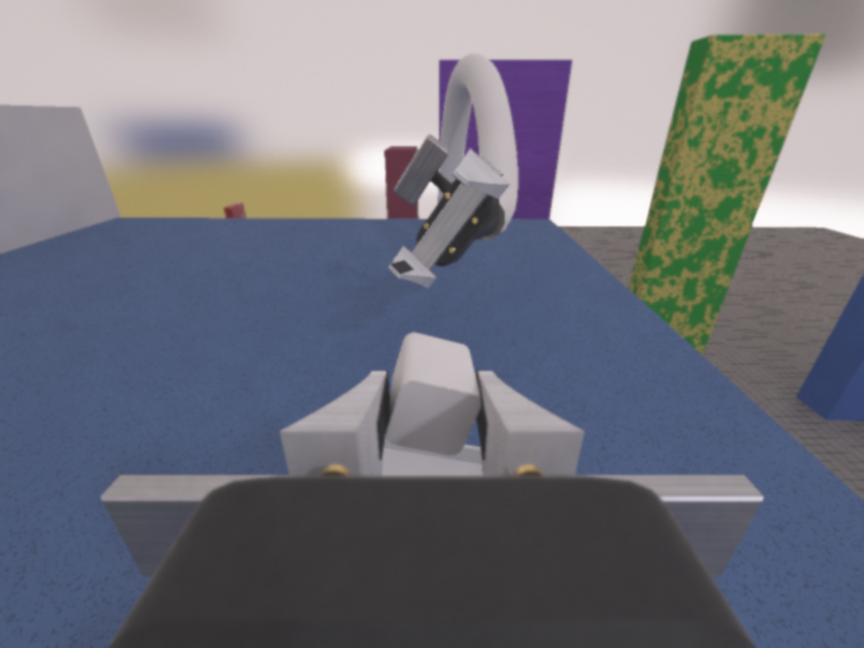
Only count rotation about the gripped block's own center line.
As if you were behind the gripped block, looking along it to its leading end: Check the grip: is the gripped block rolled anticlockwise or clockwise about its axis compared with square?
clockwise

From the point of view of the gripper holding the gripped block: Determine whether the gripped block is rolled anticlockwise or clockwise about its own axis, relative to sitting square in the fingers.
clockwise

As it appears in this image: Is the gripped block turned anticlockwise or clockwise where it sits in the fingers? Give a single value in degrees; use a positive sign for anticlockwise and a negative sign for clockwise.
-17

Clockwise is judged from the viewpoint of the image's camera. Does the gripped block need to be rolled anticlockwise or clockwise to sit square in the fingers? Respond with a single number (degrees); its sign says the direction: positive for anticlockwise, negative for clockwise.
+17
